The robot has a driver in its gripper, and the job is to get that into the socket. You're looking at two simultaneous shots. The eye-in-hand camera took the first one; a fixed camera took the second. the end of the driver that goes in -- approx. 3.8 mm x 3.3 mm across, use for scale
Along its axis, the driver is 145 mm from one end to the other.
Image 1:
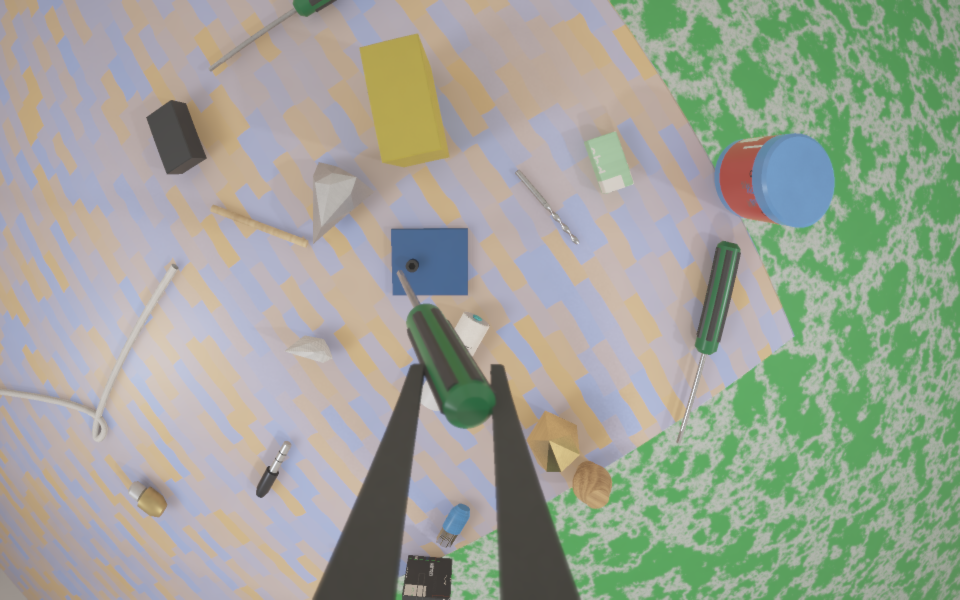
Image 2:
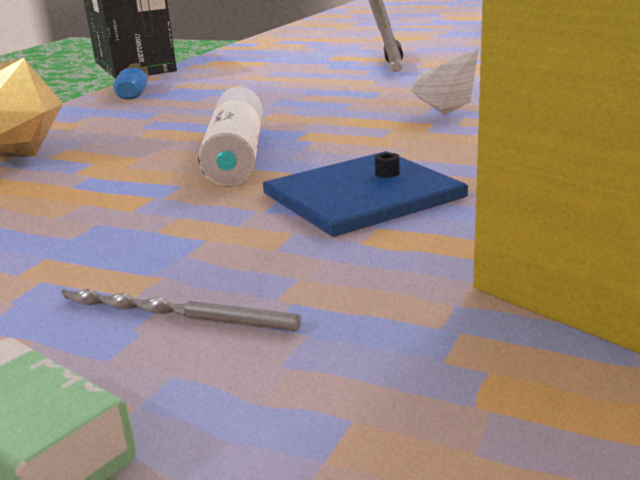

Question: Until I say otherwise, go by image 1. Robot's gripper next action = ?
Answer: Swing the driver's rear end 16° left and 7° toward the top of the picture, pivoting on its tip. Move the driver 3.2 mm right and 1.0 mm toward the bottom of the picture. Then slide it straight in.
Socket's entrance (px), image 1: (411, 266)
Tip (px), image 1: (400, 272)
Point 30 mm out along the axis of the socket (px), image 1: (405, 274)
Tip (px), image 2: (395, 60)
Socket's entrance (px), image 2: (387, 156)
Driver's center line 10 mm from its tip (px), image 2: (384, 27)
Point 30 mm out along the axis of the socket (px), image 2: (384, 58)
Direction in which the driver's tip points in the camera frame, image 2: [0.36, 0.83, 0.42]
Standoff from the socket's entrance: 29.1 mm
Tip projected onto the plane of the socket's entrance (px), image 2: (397, 155)
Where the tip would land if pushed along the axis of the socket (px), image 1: (406, 264)

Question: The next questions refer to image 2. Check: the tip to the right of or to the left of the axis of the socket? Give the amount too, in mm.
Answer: Right, 3.2 mm

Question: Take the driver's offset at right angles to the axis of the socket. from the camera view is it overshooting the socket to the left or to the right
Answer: to the right
